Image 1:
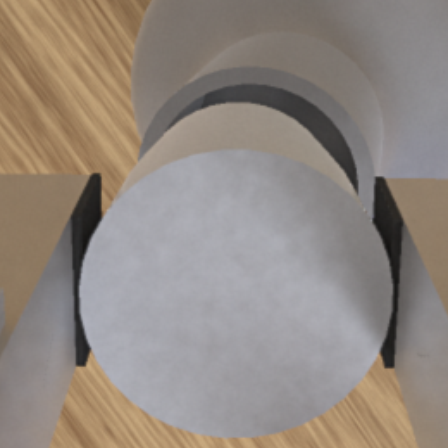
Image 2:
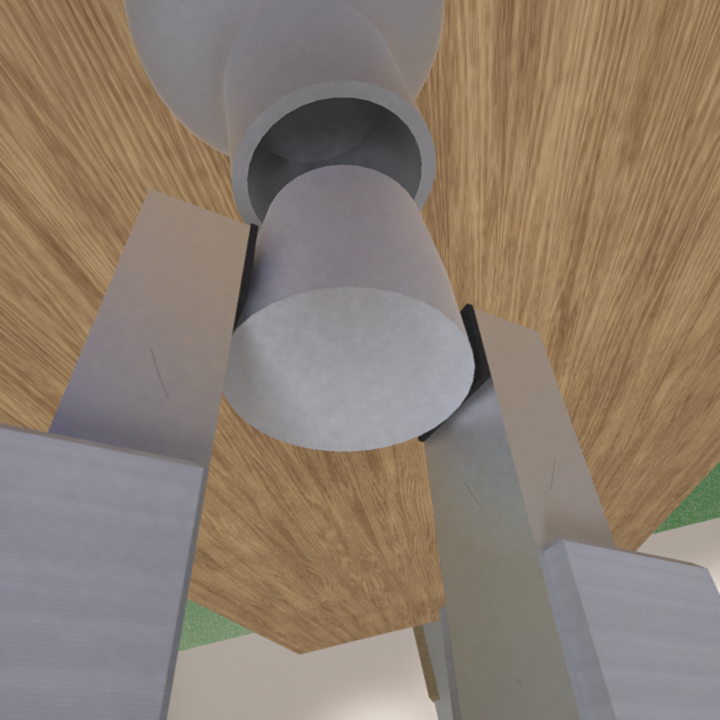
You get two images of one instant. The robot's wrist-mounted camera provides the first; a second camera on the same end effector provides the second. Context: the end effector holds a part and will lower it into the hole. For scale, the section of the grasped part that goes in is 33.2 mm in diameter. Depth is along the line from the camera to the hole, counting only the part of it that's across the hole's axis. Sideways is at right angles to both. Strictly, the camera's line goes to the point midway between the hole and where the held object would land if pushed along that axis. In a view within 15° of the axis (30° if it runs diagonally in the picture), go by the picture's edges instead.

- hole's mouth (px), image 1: (253, 186)
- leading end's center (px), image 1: (238, 197)
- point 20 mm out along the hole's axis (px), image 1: (230, 230)
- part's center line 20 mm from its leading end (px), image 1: (237, 251)
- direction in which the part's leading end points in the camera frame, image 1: [-0.02, -0.25, 0.97]
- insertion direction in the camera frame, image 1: [0.15, -0.24, 0.96]
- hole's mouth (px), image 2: (336, 184)
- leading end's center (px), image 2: (343, 238)
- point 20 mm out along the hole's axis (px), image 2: (356, 254)
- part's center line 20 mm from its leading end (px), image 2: (345, 315)
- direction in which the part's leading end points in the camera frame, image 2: [-0.04, -0.75, 0.66]
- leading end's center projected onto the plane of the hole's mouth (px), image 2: (332, 195)
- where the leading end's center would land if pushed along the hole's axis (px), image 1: (252, 170)
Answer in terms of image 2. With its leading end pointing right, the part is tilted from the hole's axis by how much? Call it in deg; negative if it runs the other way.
+8
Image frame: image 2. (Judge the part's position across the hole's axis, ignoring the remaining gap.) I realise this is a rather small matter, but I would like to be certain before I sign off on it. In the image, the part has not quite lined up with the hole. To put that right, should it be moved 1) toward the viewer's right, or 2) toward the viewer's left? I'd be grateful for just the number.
1
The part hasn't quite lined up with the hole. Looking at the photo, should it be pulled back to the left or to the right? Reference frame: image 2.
It should be pulled back to the right.
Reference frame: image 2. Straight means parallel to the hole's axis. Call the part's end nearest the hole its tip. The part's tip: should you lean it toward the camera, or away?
toward
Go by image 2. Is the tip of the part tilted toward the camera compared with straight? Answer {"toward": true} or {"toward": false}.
{"toward": false}
